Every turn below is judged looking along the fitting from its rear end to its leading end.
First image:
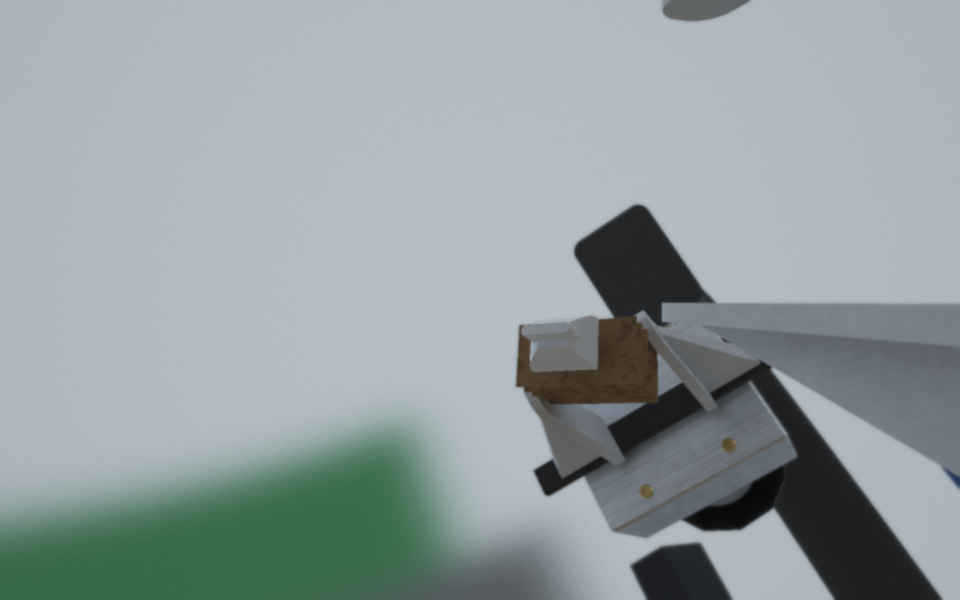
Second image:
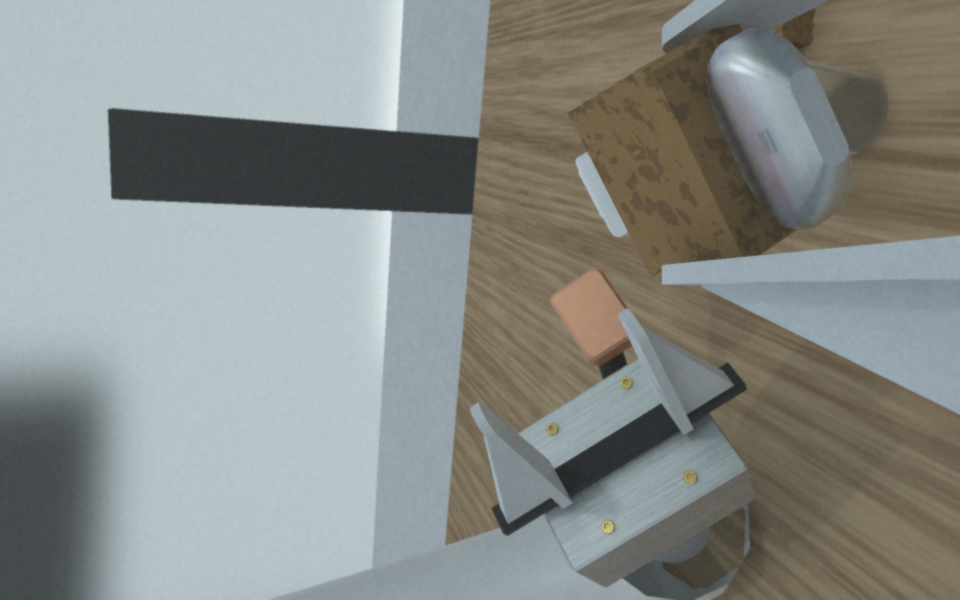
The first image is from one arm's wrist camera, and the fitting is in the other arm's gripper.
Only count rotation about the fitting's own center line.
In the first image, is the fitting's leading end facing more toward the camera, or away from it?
toward
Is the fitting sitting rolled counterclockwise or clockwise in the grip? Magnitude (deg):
counterclockwise, 30°
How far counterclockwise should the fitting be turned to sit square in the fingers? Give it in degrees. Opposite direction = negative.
-30
